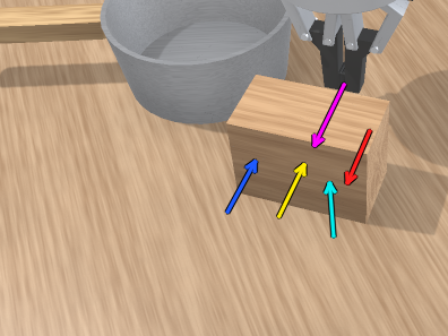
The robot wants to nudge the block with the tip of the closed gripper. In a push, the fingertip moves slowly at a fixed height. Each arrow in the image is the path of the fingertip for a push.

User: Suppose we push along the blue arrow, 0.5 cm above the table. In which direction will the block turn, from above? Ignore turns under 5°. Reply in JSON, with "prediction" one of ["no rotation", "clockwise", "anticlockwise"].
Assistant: {"prediction": "clockwise"}
